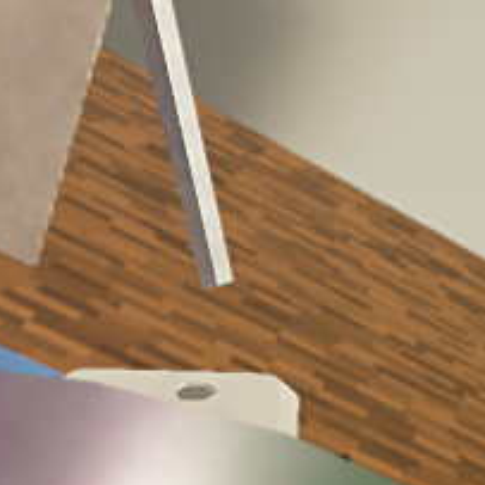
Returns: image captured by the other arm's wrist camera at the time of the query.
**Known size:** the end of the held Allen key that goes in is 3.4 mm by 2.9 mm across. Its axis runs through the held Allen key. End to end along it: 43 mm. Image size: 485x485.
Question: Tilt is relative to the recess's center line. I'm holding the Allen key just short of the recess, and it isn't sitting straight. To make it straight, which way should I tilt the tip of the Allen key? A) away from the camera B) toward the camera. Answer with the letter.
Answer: A
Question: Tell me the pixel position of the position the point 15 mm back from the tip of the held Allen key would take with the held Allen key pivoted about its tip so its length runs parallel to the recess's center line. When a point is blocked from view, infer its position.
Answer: (210, 100)
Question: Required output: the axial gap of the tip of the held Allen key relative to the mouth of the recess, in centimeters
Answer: 1.10
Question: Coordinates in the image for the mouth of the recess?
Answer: (194, 390)
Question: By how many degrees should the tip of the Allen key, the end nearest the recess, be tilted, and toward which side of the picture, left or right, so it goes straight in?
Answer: 11° to the left
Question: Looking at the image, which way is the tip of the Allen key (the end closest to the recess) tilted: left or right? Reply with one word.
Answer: right
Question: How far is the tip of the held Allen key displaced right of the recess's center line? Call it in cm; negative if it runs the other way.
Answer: 0.27
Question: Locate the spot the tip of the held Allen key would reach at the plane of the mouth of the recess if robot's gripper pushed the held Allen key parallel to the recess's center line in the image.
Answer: (221, 392)
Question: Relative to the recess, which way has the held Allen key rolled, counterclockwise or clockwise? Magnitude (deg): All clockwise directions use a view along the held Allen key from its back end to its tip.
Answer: Hard to tell from this view: somewhere between 35° clockwise and 4° clockwise. I'd look again from closer, or from another side.
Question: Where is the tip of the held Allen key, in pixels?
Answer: (217, 283)
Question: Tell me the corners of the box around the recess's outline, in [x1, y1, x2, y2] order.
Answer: [175, 382, 213, 398]
